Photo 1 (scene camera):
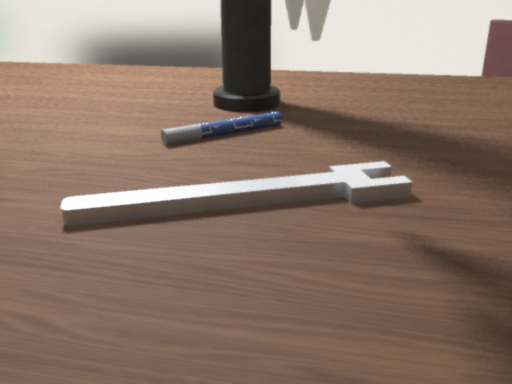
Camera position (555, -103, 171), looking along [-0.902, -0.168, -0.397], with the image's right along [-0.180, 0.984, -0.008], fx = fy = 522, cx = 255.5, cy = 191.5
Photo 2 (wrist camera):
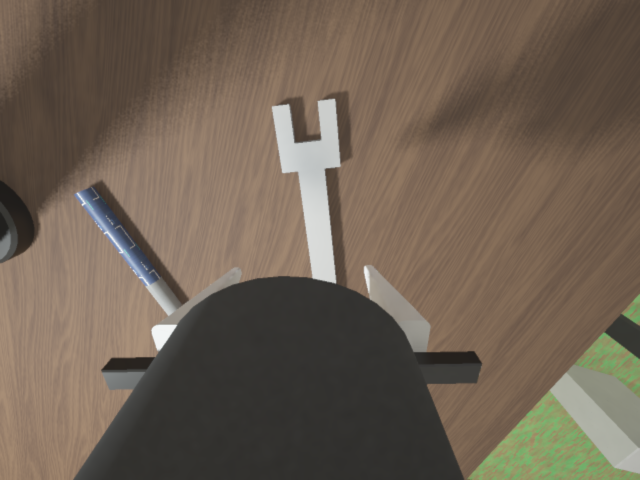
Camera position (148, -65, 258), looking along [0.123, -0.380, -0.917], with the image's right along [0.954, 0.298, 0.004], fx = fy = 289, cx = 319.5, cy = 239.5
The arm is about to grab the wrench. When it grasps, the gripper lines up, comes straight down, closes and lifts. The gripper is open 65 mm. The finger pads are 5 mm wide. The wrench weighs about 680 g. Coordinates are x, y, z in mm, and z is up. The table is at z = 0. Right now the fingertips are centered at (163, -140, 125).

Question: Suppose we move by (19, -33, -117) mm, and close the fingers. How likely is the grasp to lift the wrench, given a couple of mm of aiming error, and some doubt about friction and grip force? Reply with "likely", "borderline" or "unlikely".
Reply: likely

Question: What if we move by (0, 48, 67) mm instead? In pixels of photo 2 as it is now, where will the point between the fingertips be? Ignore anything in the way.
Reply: (341, 243)

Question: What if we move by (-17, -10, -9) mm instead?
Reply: (269, 270)

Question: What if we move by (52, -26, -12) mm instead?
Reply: (372, 317)

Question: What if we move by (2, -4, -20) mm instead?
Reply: (306, 259)
